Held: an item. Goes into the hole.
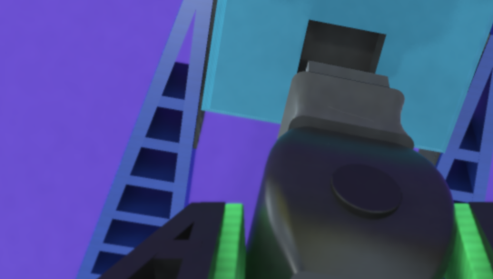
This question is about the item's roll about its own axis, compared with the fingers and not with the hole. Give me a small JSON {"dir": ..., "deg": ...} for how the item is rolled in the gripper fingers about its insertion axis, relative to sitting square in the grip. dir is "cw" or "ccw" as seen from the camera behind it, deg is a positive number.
{"dir": "cw", "deg": 12}
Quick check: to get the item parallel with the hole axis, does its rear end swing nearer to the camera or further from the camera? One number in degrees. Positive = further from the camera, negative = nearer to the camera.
-2
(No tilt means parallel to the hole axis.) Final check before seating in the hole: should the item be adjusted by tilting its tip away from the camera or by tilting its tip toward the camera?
It should be adjusted by tilting its tip 2° away from the camera.
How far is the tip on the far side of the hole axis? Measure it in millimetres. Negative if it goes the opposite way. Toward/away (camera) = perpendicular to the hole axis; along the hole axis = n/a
2
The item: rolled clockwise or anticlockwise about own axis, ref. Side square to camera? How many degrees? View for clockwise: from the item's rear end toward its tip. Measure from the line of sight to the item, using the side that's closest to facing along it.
clockwise, 17°
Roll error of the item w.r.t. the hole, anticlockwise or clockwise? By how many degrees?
clockwise, 1°
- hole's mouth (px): [338, 62]
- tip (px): [338, 100]
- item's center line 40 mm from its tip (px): [347, 263]
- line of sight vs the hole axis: 27°
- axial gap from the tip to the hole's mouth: 12 mm
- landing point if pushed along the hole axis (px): [336, 70]
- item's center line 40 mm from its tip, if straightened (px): [349, 253]
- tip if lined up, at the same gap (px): [341, 91]
